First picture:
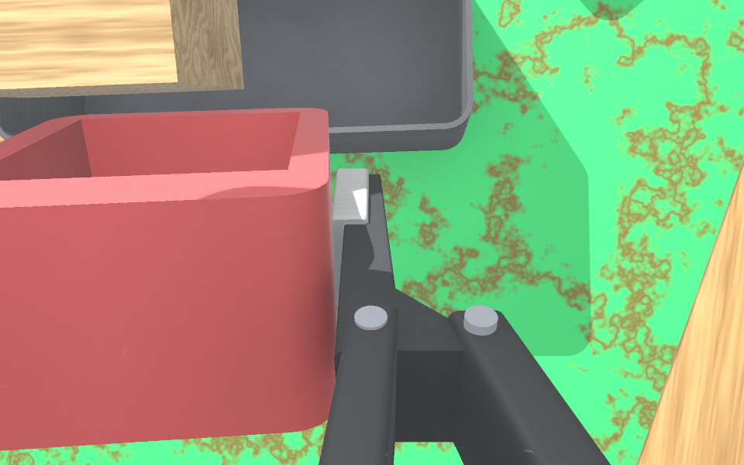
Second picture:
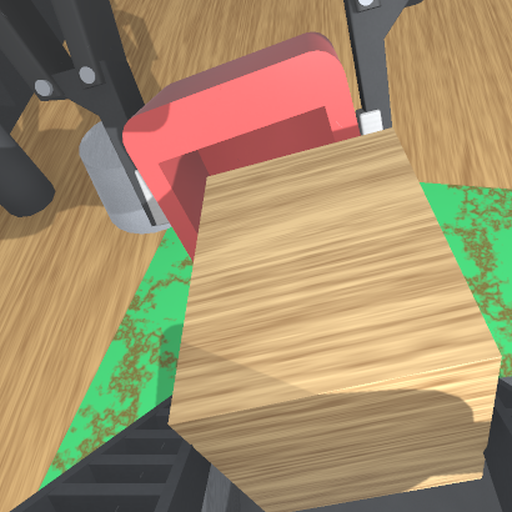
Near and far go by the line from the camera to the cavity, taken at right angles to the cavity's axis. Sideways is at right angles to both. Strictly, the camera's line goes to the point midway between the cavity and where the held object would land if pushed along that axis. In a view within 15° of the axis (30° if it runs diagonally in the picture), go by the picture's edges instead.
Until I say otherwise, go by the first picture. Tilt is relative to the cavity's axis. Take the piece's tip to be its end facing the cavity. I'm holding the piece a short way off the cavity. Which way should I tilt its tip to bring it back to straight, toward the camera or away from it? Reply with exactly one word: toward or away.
away
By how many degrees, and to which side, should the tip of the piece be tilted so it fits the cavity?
3° to the right
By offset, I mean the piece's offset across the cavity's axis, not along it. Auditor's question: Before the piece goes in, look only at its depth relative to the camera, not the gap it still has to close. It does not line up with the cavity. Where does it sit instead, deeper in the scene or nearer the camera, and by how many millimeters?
Deeper in the scene, 9.2 mm
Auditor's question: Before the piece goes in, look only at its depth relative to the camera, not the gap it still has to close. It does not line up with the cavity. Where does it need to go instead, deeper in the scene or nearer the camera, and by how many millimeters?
Nearer the camera, 9.2 mm
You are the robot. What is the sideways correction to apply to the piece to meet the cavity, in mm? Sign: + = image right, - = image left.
+12.6 mm
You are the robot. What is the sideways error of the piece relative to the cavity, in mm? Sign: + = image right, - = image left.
-12.6 mm
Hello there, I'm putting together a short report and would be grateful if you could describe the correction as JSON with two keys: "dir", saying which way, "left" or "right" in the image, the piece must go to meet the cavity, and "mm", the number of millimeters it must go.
{"dir": "right", "mm": 12.6}
